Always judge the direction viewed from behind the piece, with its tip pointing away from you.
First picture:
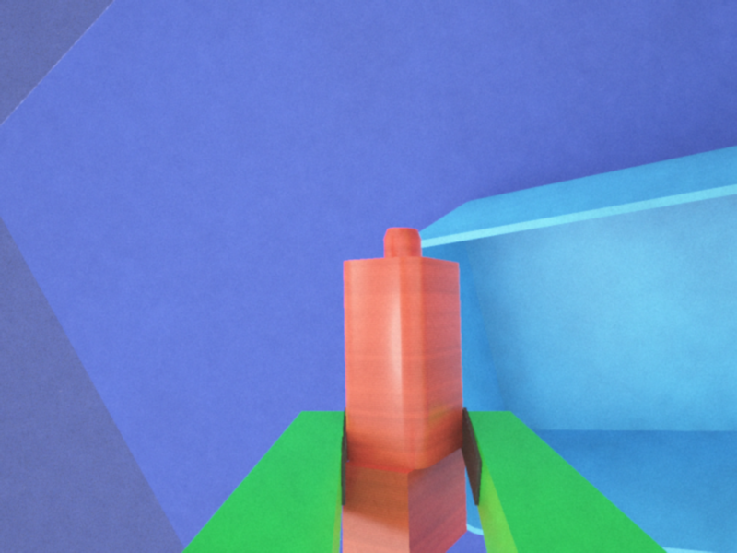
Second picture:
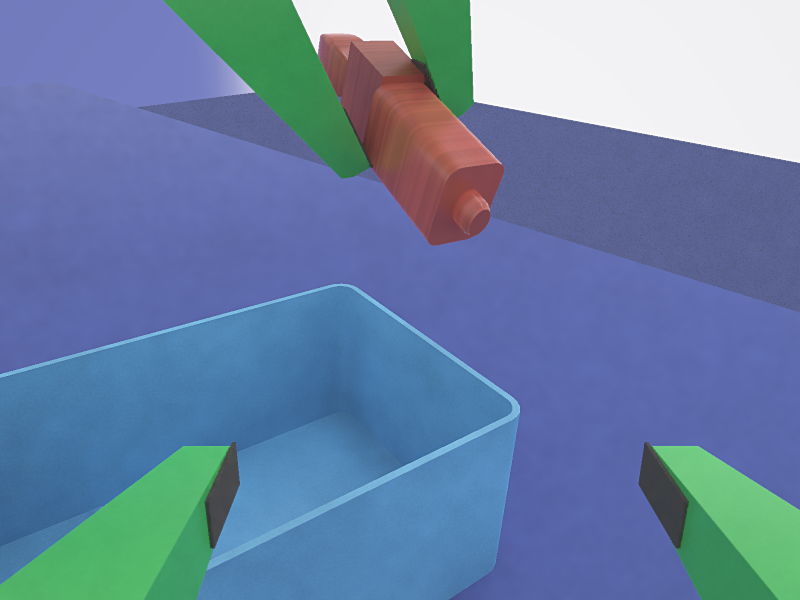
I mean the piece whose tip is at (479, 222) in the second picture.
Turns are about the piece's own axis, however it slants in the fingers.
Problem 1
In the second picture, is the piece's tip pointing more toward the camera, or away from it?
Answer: toward
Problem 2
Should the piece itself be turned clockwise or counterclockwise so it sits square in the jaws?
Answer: clockwise
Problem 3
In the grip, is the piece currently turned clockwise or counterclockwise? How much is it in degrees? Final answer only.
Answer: counterclockwise, 29 deg
